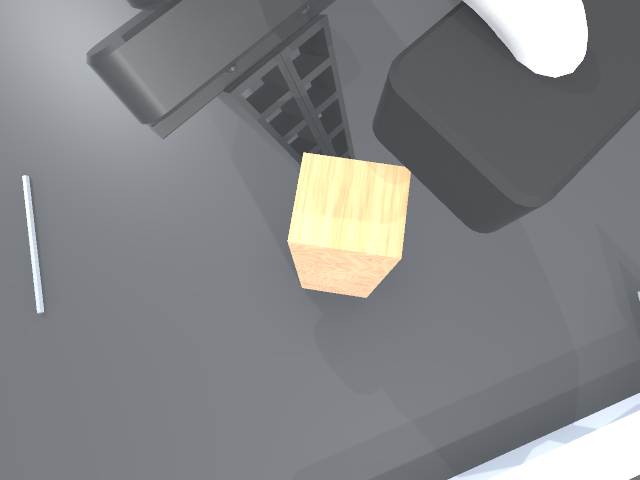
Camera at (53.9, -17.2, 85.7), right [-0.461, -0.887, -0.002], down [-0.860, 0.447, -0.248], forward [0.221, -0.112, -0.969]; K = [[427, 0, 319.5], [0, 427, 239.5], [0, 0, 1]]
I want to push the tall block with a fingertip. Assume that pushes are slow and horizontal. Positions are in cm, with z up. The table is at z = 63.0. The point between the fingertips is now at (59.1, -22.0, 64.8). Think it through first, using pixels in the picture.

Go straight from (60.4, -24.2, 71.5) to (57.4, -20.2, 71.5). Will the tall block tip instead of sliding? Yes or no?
Center of mass: (342, 243)
Path: (406, 99) to (350, 214)
The push is 8.5 cm up, and the edge of the base is 1.6 cm past the center of mass.
Tipping takes table friction over about 0.2, and most tables have more.
Answer: Yes
